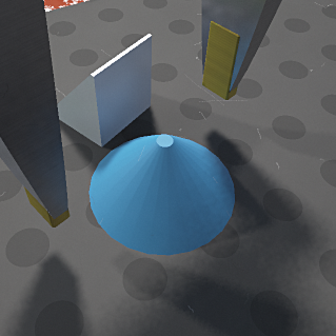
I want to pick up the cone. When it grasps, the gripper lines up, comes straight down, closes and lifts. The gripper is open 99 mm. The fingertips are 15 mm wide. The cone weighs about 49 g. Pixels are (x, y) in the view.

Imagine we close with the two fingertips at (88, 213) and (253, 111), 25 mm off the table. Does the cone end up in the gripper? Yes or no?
No
